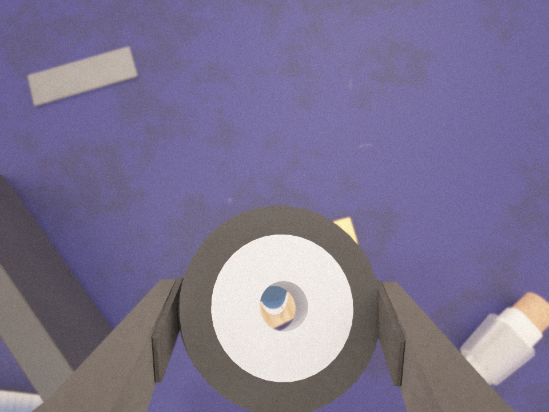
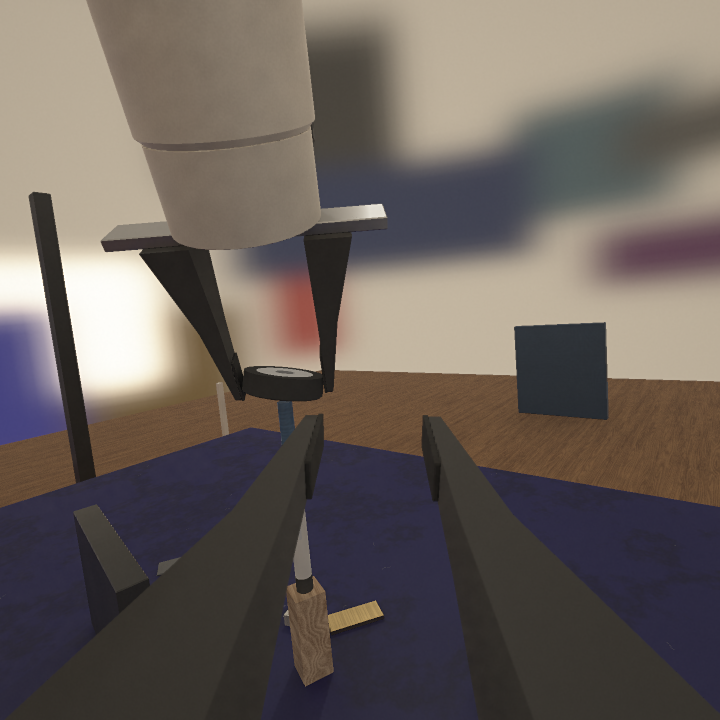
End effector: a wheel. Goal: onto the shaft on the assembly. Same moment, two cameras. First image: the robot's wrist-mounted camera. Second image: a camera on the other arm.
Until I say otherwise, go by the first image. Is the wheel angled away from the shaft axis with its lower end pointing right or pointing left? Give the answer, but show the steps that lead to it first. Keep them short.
Lower end at (273, 308)
10 mm back along its center line: (281, 306)
If it were straight, that would be at (272, 307)
The difference has a component of 8.4 px right
At about 4.16 px/mm, that's 8.4 / 4.16 = 2.0 mm
Its top leans asin(2.0 / 10) = 12° that way, so its lower end points left
Answer: Left
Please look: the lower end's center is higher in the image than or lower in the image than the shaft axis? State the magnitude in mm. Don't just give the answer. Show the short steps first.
Lower end at (273, 308), shaft at (271, 284)
Gap along the axis ≈ 6.7 mm
Pushed straight on, it lands at (273, 309)
Its miss has a component of 24.6 px down in the image
Scale that way ≈ 3.73 px/mm
Offset = 24.6 / 3.73 = 6.6 mm
Answer: Lower, 6.6 mm
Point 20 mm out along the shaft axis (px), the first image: (270, 278)
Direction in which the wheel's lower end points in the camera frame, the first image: [-0.19, 0.23, 0.95]
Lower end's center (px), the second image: (282, 393)
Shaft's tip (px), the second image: (284, 401)
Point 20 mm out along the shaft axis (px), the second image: (281, 370)
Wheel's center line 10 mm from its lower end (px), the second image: (284, 376)
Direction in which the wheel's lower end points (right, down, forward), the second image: [-0.12, 0.99, 0.09]
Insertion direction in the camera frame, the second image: [0.09, 0.99, 0.11]
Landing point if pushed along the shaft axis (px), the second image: (284, 403)
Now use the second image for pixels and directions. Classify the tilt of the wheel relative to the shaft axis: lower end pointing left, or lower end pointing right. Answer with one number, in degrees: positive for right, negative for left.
-12
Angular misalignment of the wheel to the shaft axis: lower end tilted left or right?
Left
